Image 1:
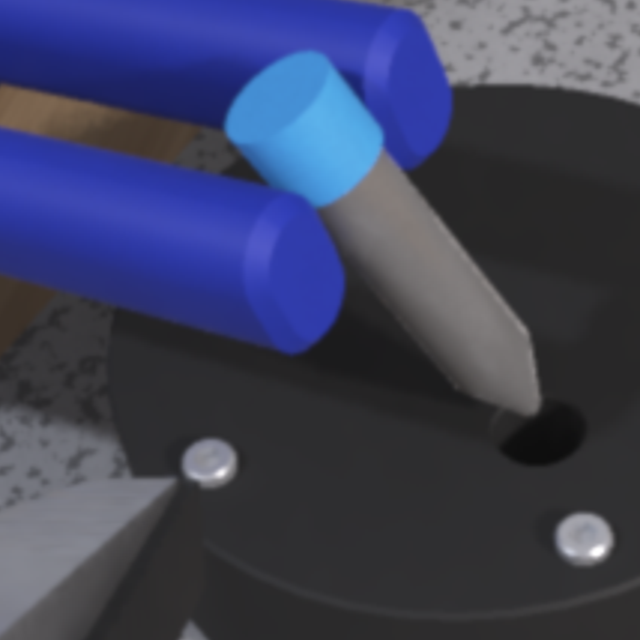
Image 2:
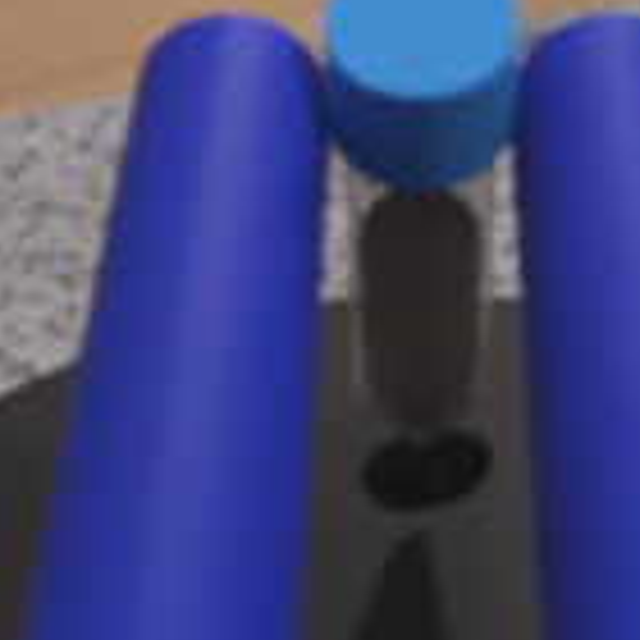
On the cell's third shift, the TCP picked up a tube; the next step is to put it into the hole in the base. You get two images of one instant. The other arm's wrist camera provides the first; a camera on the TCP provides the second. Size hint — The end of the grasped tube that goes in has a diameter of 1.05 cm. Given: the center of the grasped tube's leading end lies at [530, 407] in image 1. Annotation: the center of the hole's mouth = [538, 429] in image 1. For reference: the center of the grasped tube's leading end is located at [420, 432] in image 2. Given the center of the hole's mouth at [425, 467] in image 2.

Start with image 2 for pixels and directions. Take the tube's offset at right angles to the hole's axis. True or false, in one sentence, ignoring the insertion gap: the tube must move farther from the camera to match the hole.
True, it must move farther from the camera.
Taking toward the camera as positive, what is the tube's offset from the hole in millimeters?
1 mm
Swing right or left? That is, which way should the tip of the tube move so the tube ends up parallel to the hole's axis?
Right
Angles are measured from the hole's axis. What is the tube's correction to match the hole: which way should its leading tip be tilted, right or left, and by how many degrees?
Right, 7 degrees
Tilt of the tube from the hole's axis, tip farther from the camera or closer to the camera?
Farther
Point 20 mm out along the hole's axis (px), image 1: [530, 312]
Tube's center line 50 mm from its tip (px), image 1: [290, 113]
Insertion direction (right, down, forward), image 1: [0.06, 0.64, 0.77]
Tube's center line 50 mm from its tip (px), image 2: [420, 45]
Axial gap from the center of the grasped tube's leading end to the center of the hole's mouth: 4 mm
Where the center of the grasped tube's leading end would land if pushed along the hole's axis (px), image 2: [430, 471]
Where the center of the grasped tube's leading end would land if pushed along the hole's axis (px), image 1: [532, 430]
